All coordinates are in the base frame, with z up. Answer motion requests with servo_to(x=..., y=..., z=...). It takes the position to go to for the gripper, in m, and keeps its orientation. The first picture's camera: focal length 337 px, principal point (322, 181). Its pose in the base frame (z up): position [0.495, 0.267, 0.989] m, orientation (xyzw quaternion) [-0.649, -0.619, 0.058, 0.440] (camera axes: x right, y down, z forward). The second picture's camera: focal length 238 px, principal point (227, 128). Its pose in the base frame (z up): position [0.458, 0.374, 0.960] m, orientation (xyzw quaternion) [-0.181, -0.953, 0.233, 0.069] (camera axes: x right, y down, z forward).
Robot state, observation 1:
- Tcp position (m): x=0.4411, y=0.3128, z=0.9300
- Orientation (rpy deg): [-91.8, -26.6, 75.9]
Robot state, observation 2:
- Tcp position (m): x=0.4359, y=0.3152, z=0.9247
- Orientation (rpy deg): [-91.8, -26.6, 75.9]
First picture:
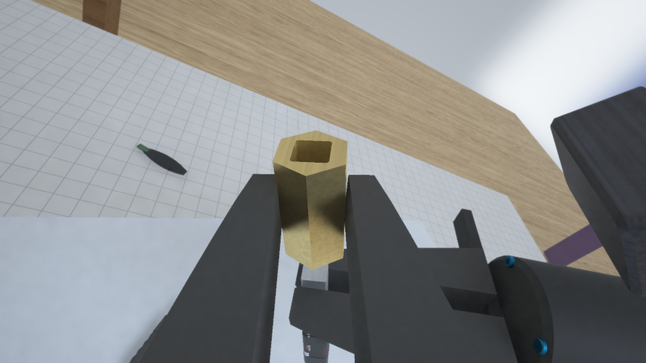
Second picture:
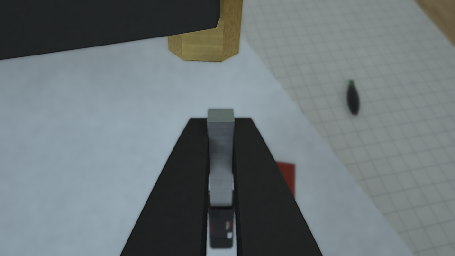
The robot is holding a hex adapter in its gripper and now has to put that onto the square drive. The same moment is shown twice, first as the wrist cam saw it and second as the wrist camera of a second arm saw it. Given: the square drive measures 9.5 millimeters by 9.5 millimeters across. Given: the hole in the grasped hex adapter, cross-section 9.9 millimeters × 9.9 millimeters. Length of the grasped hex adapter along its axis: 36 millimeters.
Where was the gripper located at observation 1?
x=0.4411, y=0.3128, z=0.9300
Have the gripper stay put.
servo_to(x=0.4359, y=0.3152, z=0.9247)
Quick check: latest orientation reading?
[-91.8, -26.6, 75.9]
